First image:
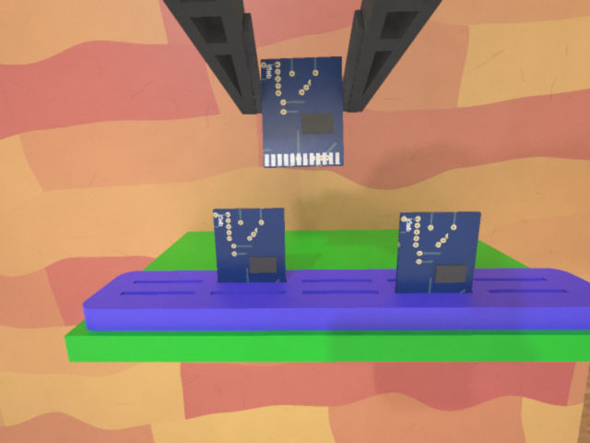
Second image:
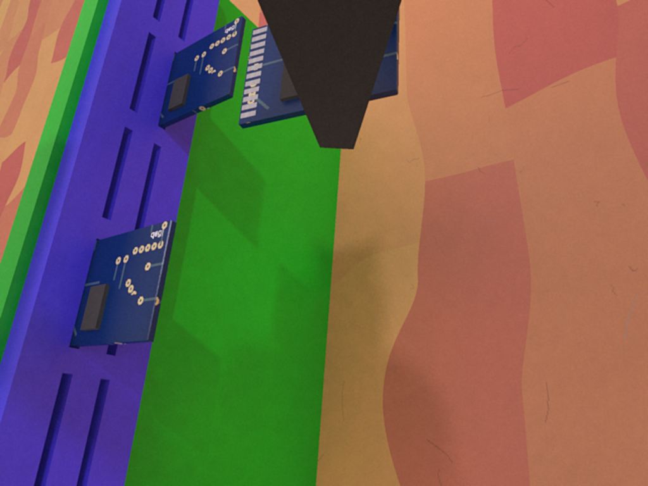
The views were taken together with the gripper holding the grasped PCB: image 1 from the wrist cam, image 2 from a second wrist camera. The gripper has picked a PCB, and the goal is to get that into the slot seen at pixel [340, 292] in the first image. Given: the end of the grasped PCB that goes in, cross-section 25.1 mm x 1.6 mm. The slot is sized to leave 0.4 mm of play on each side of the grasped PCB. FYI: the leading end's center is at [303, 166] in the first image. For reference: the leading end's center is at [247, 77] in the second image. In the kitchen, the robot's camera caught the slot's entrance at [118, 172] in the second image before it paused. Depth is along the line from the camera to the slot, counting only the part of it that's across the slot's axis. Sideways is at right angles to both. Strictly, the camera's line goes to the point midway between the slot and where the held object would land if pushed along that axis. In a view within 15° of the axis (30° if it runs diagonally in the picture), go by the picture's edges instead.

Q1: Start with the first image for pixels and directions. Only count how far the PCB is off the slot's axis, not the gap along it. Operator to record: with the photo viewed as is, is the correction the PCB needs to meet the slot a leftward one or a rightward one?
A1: Rightward
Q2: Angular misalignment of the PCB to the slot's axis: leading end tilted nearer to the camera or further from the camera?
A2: nearer
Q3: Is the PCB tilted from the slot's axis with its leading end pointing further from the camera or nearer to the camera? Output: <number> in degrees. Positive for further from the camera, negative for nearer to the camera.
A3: -12
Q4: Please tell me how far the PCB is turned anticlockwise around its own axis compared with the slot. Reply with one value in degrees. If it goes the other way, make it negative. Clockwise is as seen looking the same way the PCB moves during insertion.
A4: 0
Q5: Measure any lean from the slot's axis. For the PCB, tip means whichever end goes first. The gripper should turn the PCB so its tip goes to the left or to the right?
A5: So the tip goes to the left.
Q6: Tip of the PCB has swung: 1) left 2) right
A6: 2
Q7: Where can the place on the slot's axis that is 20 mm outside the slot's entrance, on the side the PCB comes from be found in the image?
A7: [341, 235]
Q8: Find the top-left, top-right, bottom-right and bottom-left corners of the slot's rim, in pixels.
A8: [302, 290], [377, 290], [379, 293], [302, 293]
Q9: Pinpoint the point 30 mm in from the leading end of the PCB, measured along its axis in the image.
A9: [301, 70]
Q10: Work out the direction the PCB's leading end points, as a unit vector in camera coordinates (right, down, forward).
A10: [0.03, 1.00, 0.03]
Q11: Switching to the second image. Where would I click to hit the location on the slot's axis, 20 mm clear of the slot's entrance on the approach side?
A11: [168, 152]
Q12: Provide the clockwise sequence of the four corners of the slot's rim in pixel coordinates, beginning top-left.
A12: [125, 126], [132, 130], [110, 220], [101, 217]
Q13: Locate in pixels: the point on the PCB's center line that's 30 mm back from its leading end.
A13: [380, 42]
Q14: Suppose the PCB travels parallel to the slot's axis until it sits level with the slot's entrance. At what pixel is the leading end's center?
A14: [130, 132]
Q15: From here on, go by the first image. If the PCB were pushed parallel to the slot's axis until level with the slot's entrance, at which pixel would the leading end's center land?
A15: [304, 291]
